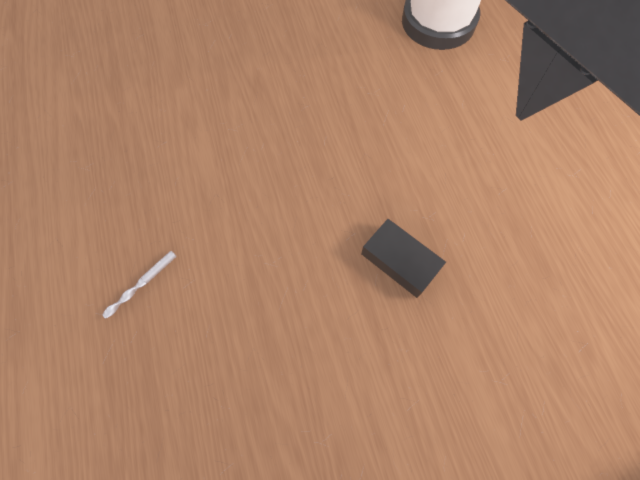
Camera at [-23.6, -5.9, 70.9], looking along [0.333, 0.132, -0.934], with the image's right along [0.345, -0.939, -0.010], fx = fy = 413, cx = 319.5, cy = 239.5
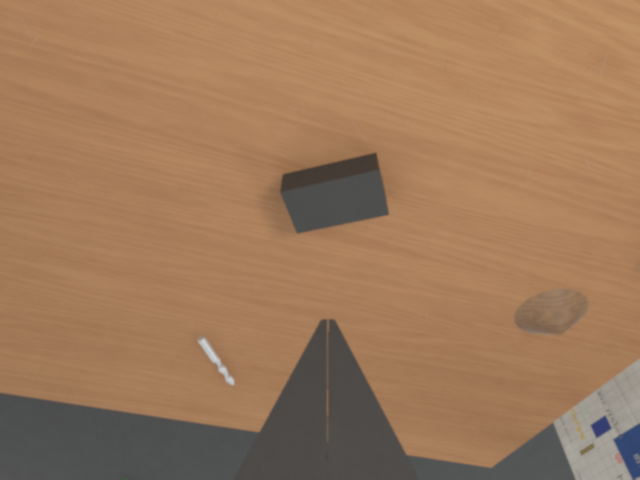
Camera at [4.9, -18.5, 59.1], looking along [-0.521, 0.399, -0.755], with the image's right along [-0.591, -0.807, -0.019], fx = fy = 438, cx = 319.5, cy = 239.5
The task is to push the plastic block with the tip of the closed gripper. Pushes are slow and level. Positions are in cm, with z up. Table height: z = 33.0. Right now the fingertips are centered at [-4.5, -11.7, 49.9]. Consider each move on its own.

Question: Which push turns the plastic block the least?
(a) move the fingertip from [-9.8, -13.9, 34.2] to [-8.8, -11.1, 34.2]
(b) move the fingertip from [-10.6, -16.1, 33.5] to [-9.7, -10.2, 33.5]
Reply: (b)

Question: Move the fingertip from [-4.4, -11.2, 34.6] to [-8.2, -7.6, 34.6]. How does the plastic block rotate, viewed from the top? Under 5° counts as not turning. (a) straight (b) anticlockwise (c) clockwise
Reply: b

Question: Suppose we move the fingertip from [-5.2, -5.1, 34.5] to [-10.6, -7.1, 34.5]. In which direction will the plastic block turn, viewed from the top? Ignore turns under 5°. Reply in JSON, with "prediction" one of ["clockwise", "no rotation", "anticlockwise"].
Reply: {"prediction": "anticlockwise"}

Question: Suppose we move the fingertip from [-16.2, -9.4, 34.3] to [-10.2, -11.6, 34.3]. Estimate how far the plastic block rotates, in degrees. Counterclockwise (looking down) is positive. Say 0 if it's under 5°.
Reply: 32

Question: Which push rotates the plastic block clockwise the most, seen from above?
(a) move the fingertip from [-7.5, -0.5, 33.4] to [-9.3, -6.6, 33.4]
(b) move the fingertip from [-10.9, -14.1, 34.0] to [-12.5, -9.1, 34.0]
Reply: (b)

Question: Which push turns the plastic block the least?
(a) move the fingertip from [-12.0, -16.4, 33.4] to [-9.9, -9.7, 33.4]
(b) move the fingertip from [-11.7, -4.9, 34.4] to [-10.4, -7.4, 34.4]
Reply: (a)
